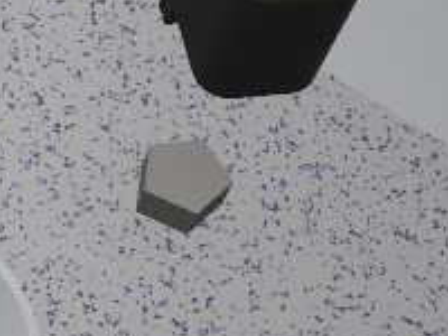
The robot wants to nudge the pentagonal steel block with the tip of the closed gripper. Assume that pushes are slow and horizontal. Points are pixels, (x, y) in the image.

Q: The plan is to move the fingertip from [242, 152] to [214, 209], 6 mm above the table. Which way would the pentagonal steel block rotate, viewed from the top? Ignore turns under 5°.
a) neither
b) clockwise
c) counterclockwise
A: b
